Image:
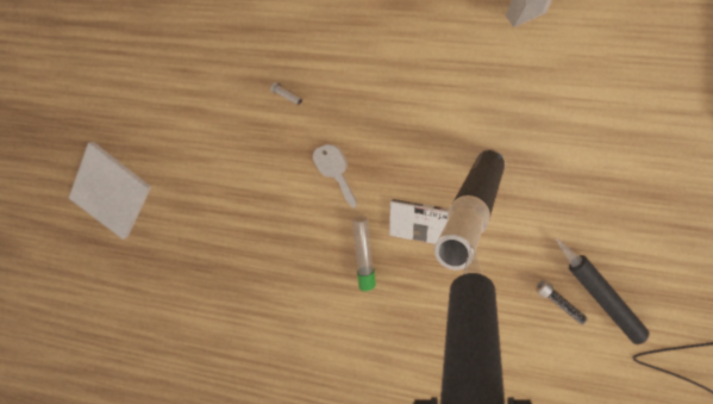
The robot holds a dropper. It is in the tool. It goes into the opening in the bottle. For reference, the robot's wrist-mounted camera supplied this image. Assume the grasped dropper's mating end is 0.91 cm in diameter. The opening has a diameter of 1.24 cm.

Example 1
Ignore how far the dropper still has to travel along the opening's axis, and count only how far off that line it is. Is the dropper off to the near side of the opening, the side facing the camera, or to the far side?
near
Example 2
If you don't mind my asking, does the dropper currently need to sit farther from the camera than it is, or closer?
farther
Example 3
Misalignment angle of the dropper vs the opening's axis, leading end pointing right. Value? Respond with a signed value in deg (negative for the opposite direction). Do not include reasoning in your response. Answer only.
-11
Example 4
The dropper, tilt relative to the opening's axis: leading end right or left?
Left
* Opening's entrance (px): (453, 253)
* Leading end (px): (472, 247)
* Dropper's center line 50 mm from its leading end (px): (472, 358)
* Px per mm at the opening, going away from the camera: 2.1
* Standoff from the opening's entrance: 0.3 mm
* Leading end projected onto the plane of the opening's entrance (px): (472, 247)
